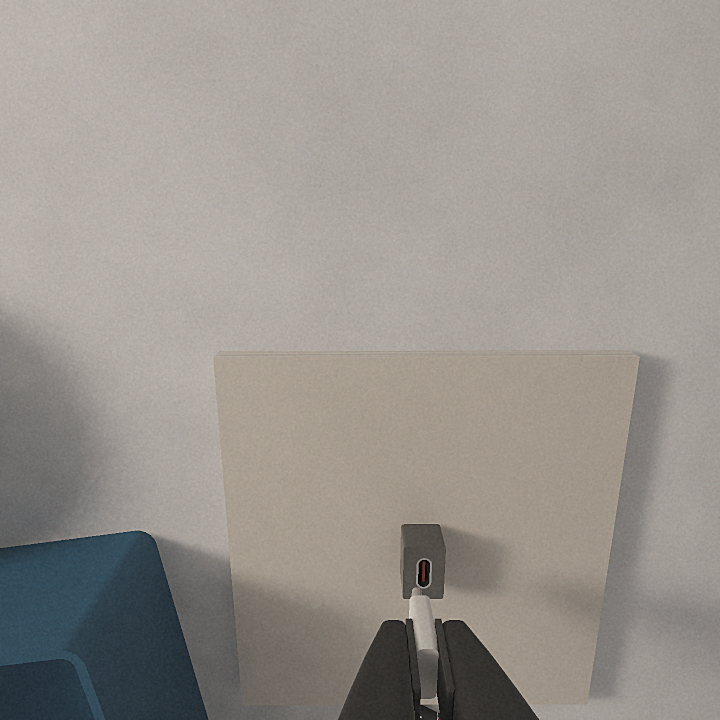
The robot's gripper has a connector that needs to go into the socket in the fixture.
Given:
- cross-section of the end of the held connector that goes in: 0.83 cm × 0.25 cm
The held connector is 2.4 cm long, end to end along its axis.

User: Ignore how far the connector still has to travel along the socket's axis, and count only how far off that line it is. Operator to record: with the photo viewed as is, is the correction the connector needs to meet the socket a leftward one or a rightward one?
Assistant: Rightward

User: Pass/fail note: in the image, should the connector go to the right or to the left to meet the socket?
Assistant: To the right

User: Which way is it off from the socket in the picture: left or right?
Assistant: Left
